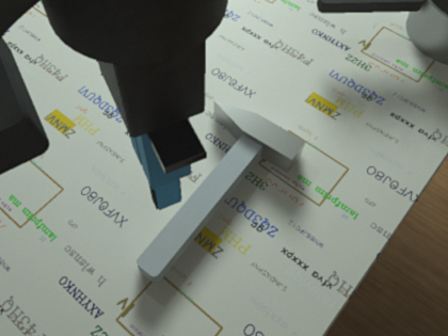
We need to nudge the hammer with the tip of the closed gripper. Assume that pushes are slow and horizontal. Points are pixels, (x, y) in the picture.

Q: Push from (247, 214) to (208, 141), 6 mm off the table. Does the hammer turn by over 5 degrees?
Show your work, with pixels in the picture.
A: In the picture, it goes mostly up.
The center of mass is at (256, 143).
The push's line passes left of the center of mass.
Pushing up, left of the center of mass, turns it clockwise.
Answer: Yes
